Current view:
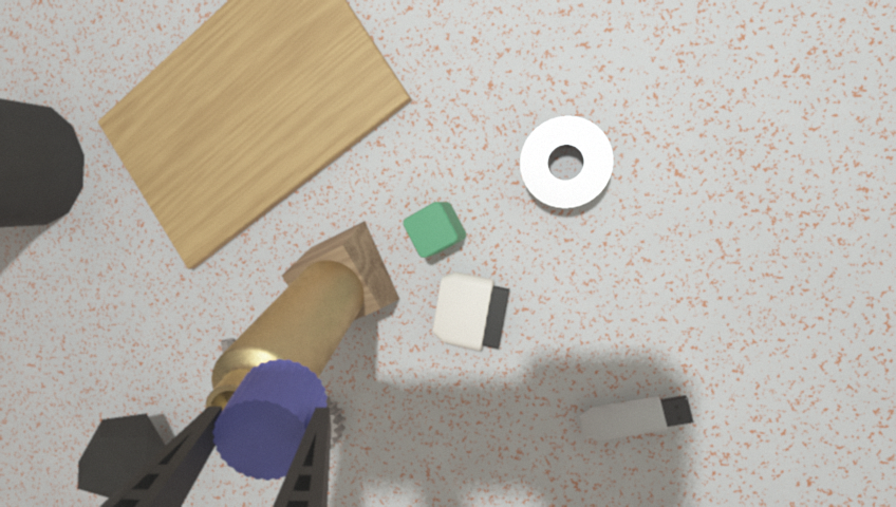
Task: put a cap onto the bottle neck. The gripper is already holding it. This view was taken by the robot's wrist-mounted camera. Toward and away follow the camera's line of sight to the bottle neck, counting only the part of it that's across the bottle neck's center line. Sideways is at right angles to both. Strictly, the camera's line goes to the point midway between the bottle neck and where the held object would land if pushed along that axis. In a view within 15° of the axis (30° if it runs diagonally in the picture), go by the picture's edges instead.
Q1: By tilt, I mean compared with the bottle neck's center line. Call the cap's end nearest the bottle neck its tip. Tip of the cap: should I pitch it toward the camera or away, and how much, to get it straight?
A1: Toward, 3.8°
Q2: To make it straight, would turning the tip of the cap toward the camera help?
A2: Yes
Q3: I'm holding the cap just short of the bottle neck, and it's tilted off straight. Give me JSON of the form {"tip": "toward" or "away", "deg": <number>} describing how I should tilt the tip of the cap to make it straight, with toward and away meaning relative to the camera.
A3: {"tip": "toward", "deg": 3.8}
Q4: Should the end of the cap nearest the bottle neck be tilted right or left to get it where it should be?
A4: right
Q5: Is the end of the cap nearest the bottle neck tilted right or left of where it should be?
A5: left
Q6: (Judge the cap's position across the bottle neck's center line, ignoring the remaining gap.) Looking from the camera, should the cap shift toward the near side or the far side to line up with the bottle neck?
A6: Far side
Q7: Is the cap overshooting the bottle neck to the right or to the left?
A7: right
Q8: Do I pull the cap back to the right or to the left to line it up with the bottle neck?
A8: left
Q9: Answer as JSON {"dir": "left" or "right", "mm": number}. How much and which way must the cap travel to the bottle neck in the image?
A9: {"dir": "left", "mm": 9}
